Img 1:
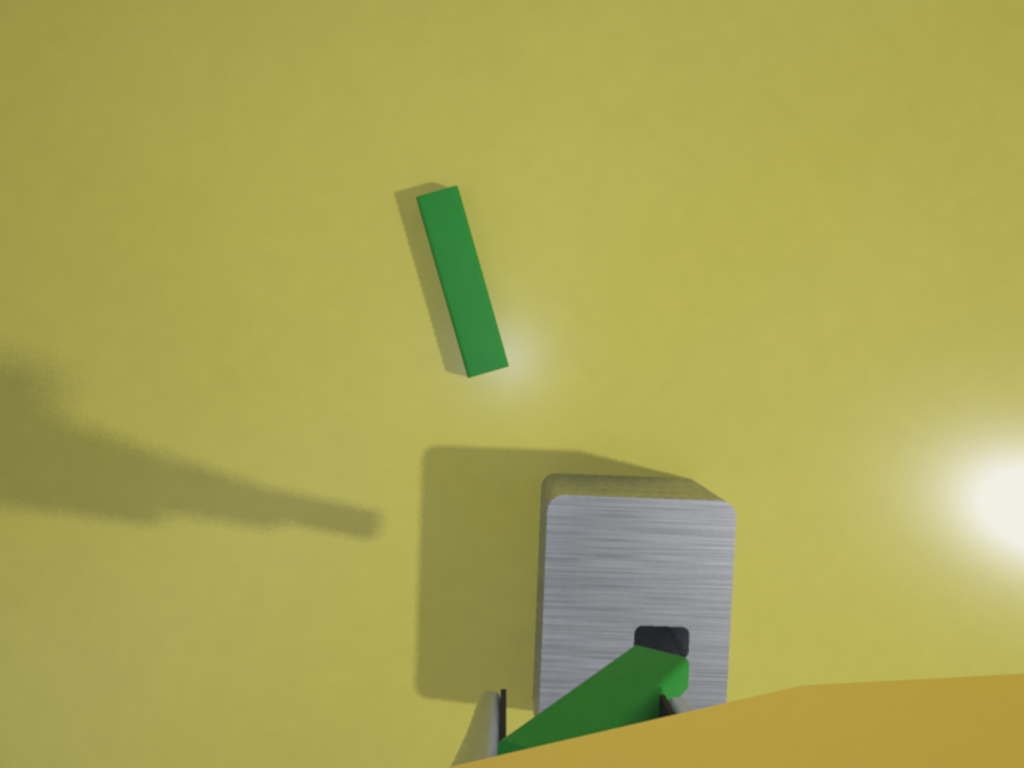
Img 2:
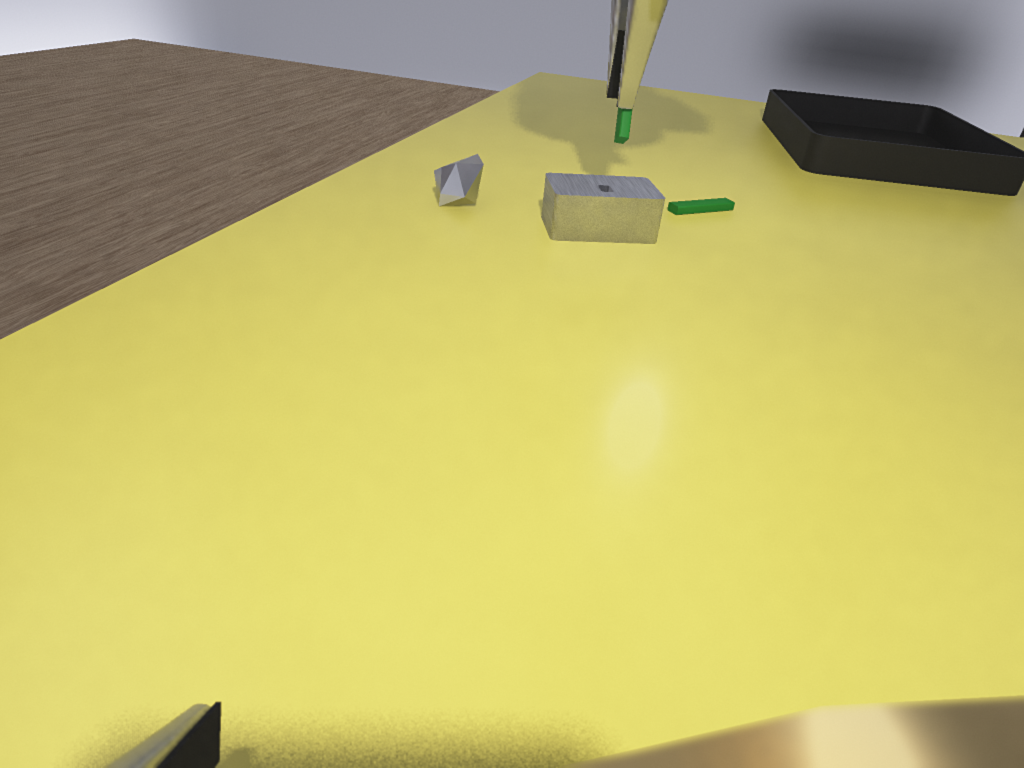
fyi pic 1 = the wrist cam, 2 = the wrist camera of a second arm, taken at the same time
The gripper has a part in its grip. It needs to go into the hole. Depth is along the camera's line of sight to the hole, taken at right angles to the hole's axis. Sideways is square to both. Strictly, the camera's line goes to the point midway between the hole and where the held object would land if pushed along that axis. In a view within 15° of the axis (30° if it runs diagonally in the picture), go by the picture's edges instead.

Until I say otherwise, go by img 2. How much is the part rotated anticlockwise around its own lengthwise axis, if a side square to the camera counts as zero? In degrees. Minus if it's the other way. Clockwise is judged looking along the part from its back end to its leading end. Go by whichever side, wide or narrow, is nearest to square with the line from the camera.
16

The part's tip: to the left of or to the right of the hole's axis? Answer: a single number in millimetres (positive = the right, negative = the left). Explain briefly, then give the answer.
Leading end at (621, 140), hole at (605, 188)
Gap along the axis ≈ 21.3 mm
Pushed straight in, it lands at (614, 185)
Its miss has a component of 8.0 px to the right
Scale that way ≈ 2.1 px/mm
Offset = 8.0 / 2.1 = 3.8 mm
=> 3.8

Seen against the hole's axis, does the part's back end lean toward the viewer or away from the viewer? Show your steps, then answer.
If it were straight, the part would be seen about 77° from end-on
It's seen about 110° from end-on
Its back end leans 110 - 77 = 33° away from the viewer, so its leading end points toward the viewer
=> away

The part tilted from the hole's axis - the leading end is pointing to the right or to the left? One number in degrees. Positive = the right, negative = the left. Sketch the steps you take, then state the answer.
Leading end at (621, 140)
10 mm back along its center line: (623, 118)
If it were straight, that would be at (624, 117)
The difference has a component of 0.8 px to the left
At about 2.17 px/mm, that's 0.8 / 2.17 = 0.4 mm
Its back end leans asin(0.4 / 10) = 2° that way, so its leading end points to the right
=> 2

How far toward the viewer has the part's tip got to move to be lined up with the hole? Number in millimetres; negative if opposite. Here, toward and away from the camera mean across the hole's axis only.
6.9

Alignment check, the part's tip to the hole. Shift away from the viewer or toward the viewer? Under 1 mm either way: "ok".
toward

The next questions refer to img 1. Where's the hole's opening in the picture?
(661, 642)

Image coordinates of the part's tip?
(659, 667)

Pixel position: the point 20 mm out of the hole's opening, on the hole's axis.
(692, 700)

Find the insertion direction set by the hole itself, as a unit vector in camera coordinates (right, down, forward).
[-0.01, -0.04, 1.00]

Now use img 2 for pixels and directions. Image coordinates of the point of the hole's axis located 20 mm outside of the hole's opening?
(612, 145)

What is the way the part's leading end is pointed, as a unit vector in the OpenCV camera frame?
[-0.12, 0.99, 0.01]

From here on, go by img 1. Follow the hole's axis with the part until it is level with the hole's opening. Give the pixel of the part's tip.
(631, 611)
